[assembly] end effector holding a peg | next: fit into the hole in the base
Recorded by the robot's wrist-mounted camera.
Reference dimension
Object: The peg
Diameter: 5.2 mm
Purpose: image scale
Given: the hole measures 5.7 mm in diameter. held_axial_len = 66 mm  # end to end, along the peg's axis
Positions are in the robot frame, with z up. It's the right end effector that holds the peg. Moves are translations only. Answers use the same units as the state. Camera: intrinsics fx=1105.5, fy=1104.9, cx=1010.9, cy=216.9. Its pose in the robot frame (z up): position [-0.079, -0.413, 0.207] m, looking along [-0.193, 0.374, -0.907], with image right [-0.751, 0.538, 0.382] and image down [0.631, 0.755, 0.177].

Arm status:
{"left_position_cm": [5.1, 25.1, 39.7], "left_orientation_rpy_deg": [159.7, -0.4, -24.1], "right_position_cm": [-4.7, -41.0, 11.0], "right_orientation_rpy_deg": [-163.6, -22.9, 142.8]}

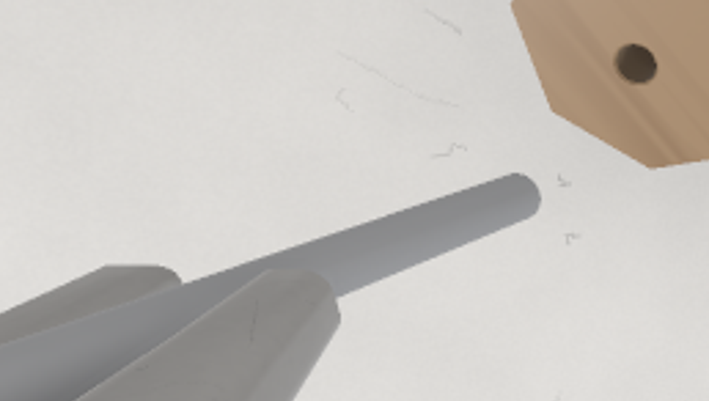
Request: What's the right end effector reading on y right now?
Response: -41.0 cm

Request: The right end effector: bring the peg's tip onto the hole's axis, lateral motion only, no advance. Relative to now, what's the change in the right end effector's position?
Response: [-0.1, -0.1, 0.0]

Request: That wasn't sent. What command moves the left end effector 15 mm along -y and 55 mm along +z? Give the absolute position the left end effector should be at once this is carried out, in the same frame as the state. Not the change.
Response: [5.1, 23.6, 45.2]
